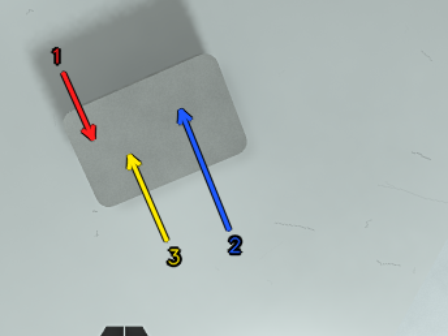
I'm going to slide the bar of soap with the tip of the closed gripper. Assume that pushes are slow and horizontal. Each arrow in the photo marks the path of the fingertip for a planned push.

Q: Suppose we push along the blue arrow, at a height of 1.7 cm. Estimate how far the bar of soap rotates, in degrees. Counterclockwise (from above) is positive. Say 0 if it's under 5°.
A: 33
